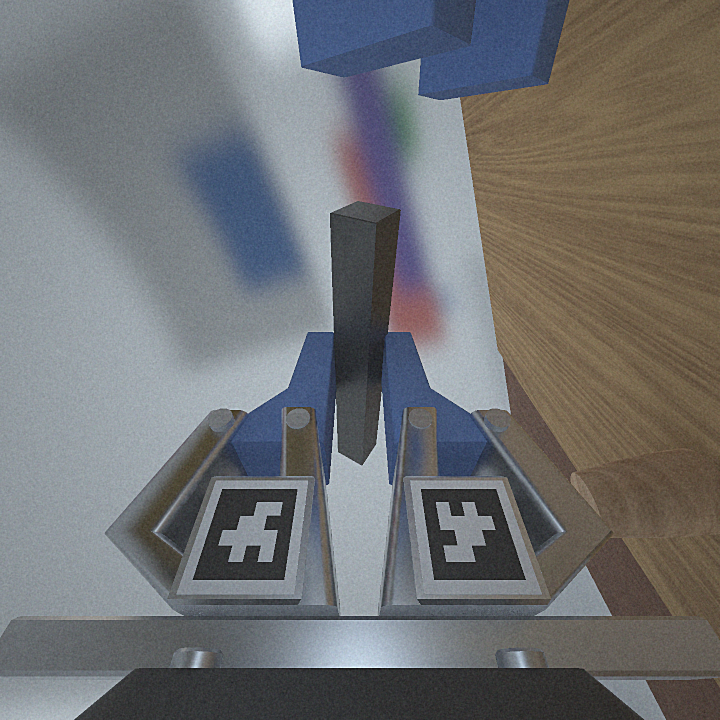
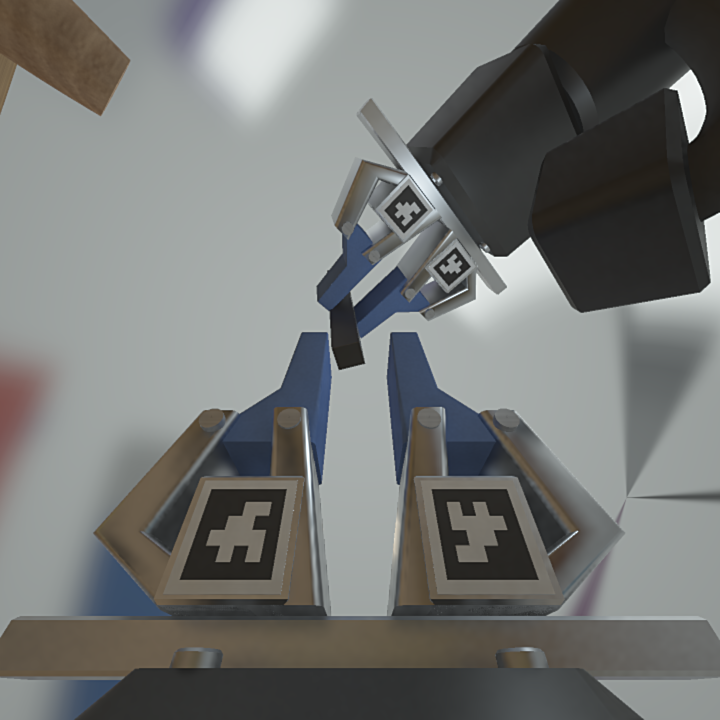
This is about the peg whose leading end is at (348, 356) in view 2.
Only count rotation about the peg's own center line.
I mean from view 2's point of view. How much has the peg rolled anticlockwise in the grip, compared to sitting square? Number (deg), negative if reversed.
-31
